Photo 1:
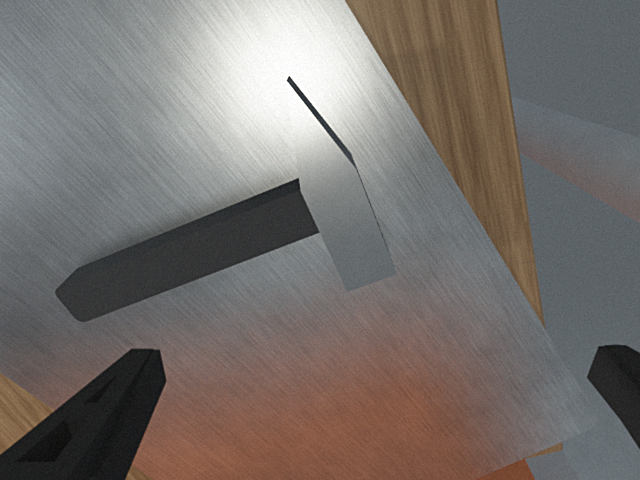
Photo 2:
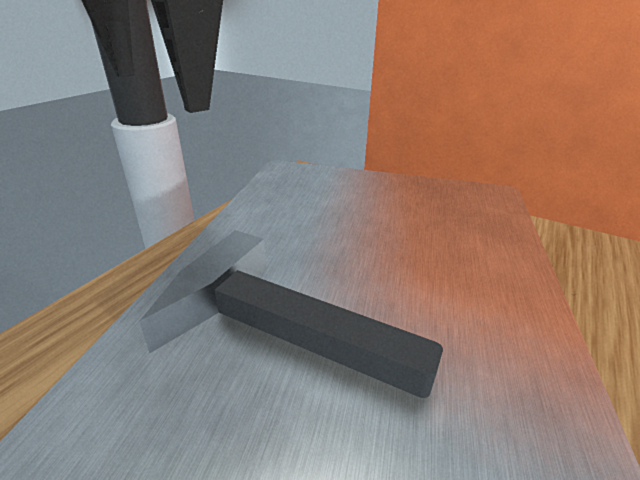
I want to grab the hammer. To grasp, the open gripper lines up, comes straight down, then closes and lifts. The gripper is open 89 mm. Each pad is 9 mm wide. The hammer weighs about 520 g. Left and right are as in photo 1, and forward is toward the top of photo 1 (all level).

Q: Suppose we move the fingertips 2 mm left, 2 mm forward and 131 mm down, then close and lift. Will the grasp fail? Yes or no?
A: No

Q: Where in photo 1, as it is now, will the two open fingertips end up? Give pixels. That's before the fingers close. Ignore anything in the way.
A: (246, 169) and (428, 169)
